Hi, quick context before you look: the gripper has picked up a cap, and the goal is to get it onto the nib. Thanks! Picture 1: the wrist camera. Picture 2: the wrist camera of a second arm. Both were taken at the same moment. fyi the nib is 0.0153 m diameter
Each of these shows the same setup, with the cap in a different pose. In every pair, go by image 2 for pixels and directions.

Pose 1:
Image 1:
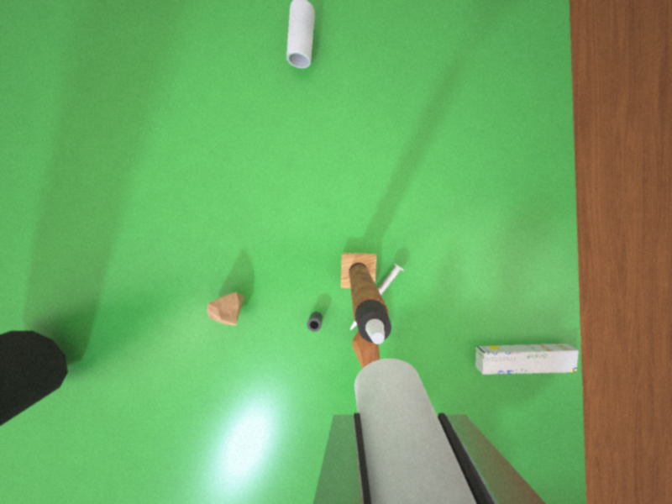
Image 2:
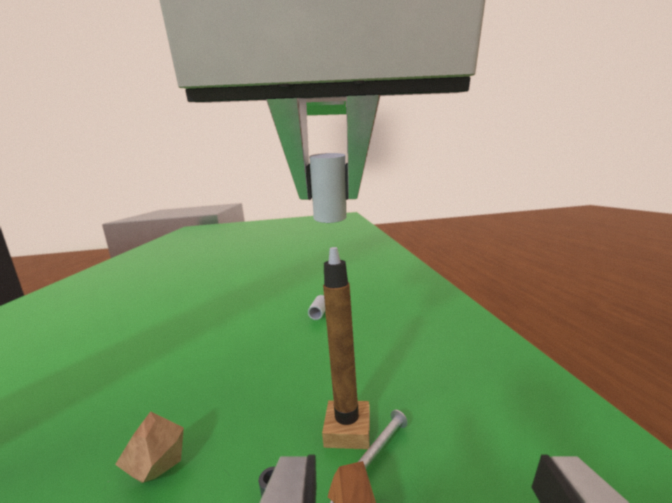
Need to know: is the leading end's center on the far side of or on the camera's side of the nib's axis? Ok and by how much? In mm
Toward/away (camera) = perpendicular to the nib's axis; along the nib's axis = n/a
camera's side, 4.3 mm

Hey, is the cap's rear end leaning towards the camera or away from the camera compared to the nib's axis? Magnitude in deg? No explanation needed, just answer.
towards, 11 degrees

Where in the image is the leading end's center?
(330,217)

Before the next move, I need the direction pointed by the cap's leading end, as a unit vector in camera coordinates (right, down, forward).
[0.03, 0.91, 0.42]

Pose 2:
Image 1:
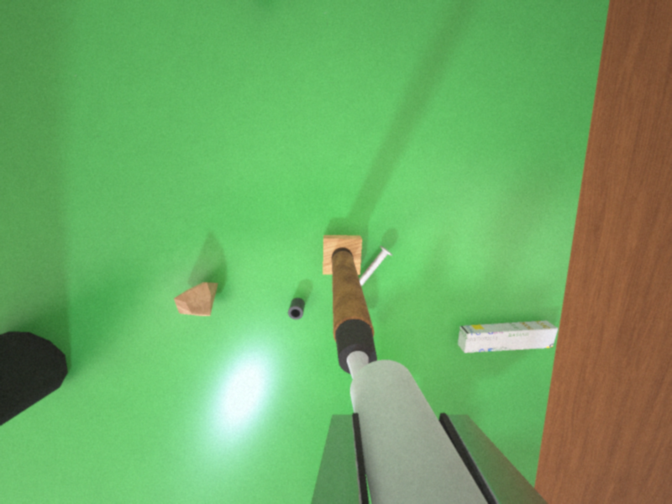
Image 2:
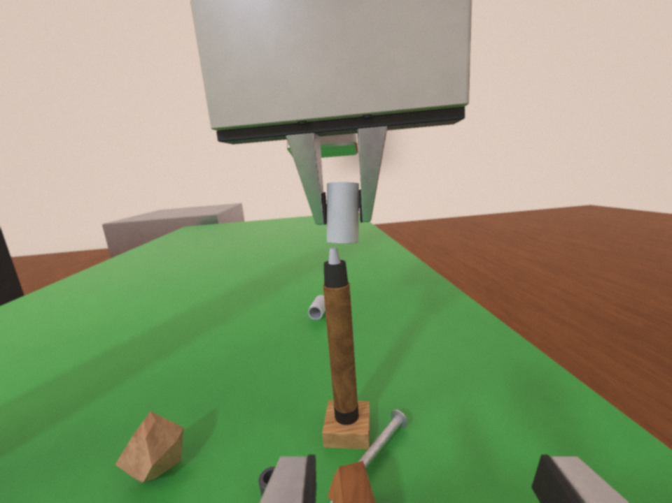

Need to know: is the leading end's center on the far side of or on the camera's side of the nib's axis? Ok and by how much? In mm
far side, 0.3 mm

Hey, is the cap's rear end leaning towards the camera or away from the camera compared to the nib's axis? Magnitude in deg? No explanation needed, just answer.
away, 7 degrees

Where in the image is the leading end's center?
(342,242)

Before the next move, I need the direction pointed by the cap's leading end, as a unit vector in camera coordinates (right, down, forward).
[0.00, 0.99, 0.12]

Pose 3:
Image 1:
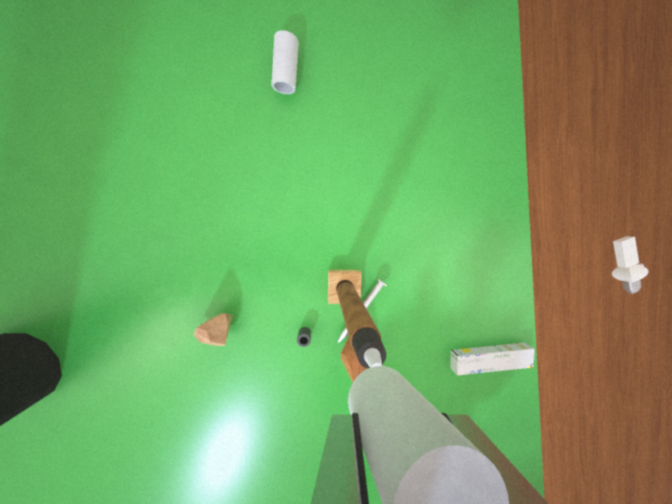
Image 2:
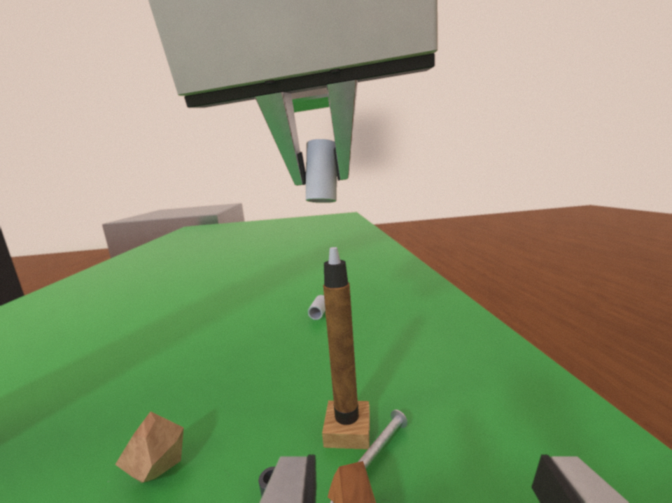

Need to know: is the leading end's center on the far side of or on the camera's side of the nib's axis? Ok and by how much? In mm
far side, 9.9 mm

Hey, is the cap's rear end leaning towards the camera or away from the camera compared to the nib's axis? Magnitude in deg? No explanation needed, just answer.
away, 13 degrees

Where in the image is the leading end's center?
(321,200)

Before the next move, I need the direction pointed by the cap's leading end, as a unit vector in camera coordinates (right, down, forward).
[-0.02, 1.00, 0.02]

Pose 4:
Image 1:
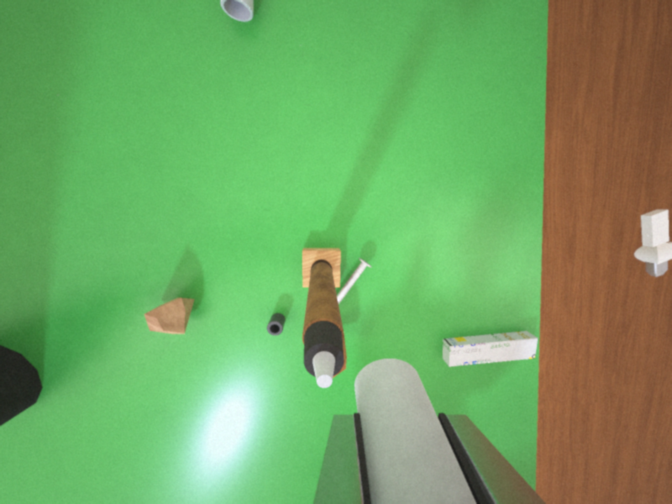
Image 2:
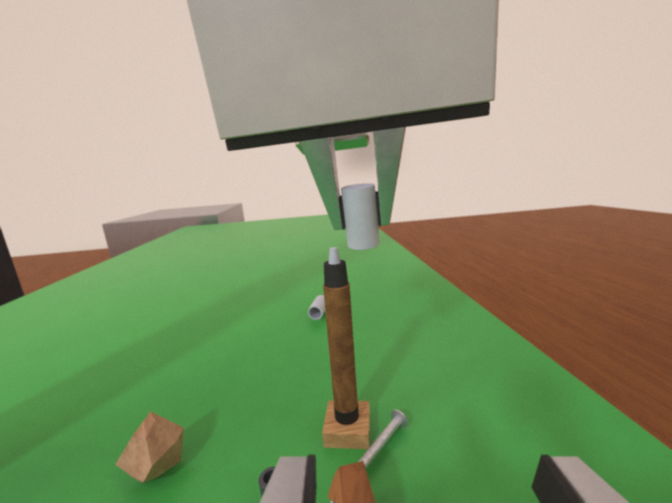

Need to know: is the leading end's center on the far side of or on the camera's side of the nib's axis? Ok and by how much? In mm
camera's side, 1.8 mm

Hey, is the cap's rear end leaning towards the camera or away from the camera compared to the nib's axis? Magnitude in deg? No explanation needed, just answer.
towards, 6 degrees

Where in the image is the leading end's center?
(363,244)

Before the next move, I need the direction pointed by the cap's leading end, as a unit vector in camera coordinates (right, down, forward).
[0.13, 0.93, 0.34]
